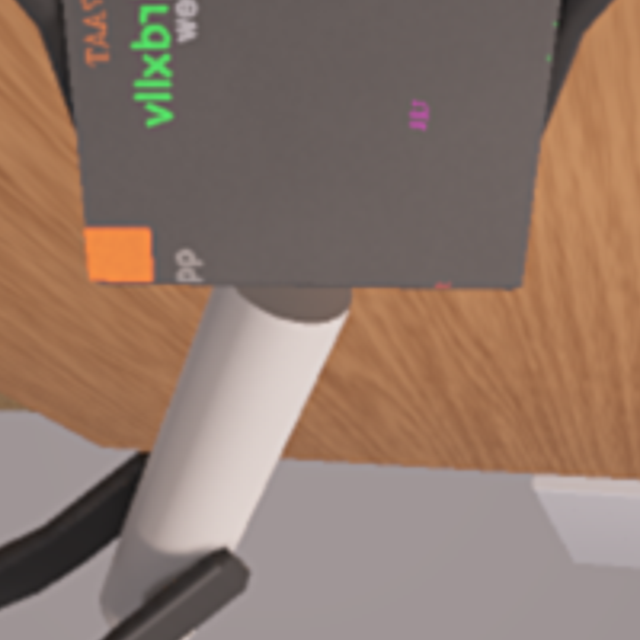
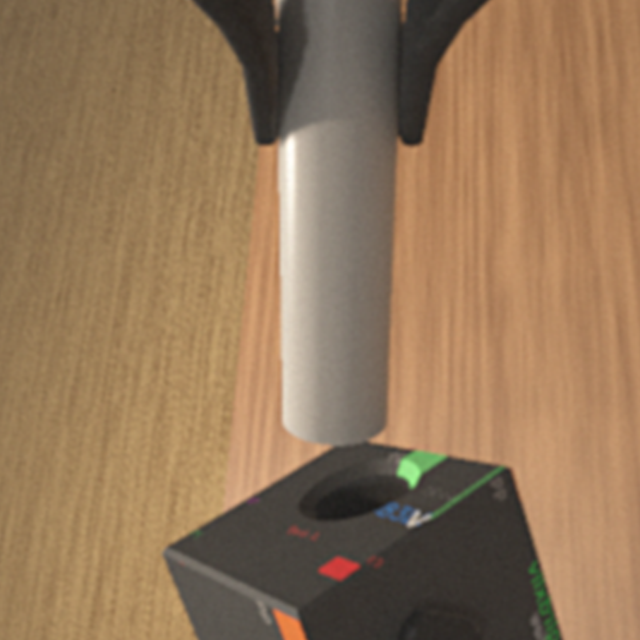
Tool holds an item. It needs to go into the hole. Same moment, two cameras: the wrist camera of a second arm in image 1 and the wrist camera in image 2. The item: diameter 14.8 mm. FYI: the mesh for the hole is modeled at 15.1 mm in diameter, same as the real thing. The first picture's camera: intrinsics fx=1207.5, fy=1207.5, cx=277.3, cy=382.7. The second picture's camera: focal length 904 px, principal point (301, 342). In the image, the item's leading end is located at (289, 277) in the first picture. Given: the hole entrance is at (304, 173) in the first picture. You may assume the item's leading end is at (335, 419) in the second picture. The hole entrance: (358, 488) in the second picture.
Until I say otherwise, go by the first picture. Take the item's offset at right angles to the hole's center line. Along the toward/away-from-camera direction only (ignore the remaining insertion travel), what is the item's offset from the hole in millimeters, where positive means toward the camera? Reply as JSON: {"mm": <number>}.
{"mm": 0.8}
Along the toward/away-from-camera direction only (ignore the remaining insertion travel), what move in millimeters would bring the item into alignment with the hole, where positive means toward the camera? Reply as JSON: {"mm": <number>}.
{"mm": -0.8}
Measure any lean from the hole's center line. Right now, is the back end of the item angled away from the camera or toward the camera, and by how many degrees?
Away from the camera, 10 degrees
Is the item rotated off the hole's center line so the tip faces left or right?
Right
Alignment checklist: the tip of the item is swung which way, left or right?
right
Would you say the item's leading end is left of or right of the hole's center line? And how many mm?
1.5 mm left
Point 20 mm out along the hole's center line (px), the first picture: (302, 337)
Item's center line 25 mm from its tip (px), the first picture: (225, 428)
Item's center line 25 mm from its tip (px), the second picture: (337, 250)
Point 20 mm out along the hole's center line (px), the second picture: (315, 363)
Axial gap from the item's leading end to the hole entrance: 11.8 mm
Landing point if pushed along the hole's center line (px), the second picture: (360, 492)
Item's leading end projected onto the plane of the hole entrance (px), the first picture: (289, 176)
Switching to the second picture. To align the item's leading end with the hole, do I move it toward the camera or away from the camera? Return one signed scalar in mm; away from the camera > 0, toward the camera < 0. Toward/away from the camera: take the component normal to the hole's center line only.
+1.7
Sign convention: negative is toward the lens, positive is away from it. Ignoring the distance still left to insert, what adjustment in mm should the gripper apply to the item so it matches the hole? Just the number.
1.7
